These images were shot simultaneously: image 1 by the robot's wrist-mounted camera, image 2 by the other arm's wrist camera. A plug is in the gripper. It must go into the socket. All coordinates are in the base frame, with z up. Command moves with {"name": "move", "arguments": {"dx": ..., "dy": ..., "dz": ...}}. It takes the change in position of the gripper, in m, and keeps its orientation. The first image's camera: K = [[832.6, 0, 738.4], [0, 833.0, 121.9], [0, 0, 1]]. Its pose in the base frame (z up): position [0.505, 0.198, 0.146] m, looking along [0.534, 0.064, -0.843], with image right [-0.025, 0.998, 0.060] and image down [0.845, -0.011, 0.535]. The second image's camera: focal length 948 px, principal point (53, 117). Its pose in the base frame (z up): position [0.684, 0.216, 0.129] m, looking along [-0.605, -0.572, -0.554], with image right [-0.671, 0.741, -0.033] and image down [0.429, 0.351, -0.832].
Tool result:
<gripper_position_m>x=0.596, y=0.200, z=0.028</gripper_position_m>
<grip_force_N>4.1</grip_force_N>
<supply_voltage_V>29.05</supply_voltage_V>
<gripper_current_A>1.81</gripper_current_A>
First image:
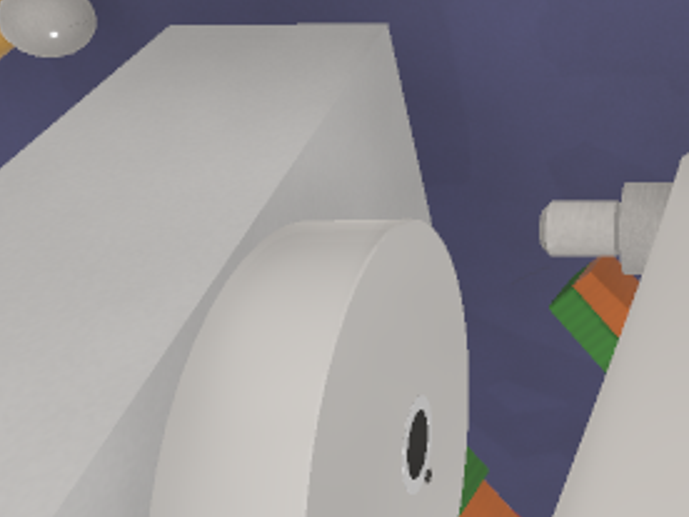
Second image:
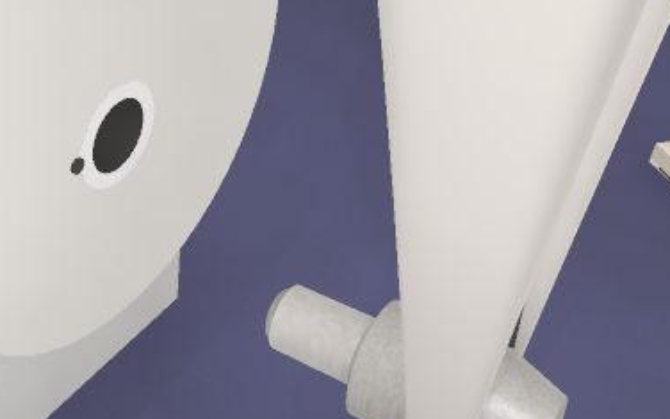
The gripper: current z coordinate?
0.028
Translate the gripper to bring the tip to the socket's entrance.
{"name": "move", "arguments": {"dx": 0.015, "dy": -0.016, "dz": 0.031}}
